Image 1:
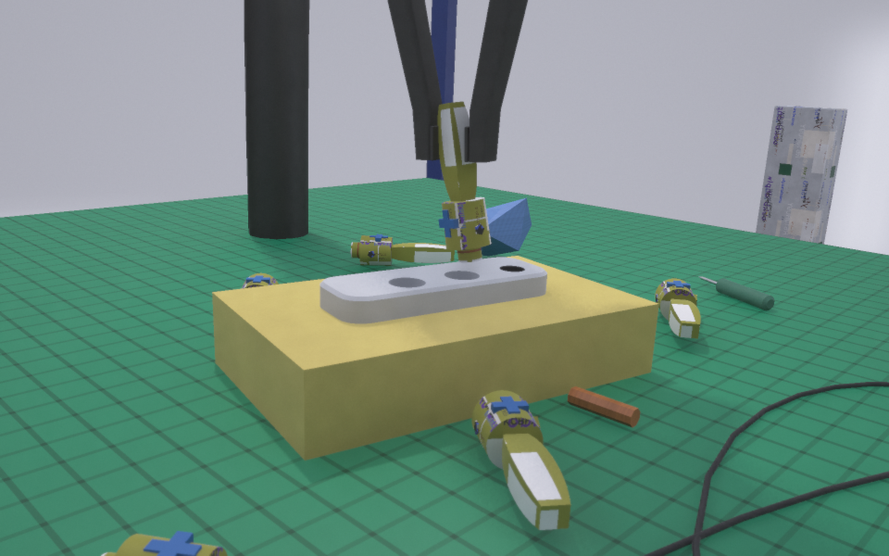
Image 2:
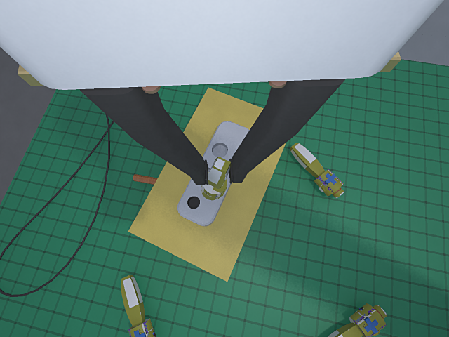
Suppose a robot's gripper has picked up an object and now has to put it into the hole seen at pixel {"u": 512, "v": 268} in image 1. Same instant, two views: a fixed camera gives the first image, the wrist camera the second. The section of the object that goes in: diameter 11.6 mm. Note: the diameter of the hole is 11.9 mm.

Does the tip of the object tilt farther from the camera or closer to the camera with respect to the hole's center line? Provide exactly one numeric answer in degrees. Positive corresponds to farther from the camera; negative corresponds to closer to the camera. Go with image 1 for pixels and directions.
-4

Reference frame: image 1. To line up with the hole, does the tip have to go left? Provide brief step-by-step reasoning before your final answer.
Tip at (470, 260), hole at (512, 268)
Gap along the axis ≈ 3.4 mm
Pushed straight in, it lands at (470, 267)
Its miss has a component of 42.1 px left
Scale that way ≈ 2.05 px/mm
Offset = 42.1 / 2.05 = 20.5 mm
=> No

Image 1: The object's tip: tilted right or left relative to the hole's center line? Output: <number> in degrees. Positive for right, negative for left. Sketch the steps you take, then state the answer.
Tip at (470, 260)
50 mm back along its center line: (457, 156)
If it were straight, that would be at (475, 156)
The difference has a component of 18.1 px left
At about 2.12 px/mm, that's 18.1 / 2.12 = 8.5 mm
Its upper end leans asin(8.5 / 50) = 10° that way, so its tip points right
=> +10

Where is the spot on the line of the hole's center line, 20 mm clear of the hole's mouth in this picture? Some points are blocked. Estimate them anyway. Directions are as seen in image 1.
(514, 228)

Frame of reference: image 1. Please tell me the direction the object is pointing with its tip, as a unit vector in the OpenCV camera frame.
[0.13, 0.97, 0.19]

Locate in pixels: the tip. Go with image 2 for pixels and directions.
(211, 190)

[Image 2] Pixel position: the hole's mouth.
(193, 202)

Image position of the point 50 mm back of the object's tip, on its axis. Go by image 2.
(217, 175)

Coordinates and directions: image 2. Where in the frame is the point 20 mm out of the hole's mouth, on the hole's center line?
(190, 198)

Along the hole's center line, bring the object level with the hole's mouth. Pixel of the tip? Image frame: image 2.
(211, 191)

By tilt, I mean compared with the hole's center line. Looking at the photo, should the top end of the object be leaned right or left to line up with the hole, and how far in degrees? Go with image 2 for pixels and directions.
Left, 10°
